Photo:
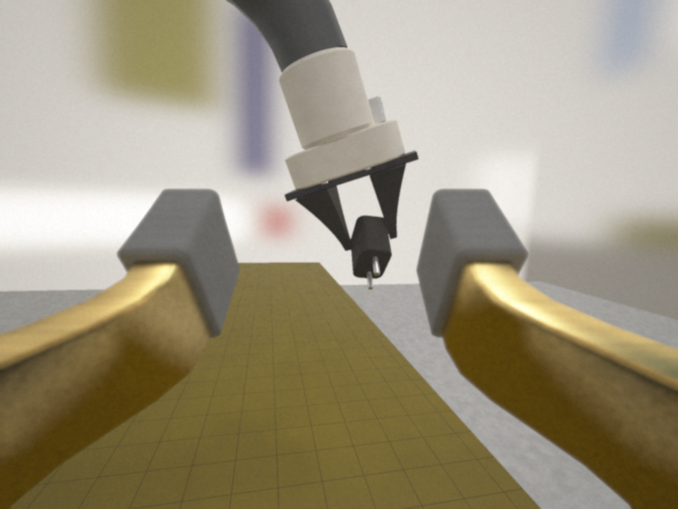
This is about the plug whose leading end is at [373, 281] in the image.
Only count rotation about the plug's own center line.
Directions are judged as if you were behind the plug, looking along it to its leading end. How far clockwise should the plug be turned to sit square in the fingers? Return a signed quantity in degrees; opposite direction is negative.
31
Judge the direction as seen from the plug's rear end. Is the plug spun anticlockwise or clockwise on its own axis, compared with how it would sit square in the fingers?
anticlockwise
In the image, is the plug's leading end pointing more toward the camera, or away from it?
toward
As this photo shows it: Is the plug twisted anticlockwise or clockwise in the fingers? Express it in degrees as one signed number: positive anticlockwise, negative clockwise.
-31
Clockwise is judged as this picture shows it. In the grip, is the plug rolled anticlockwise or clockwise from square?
clockwise
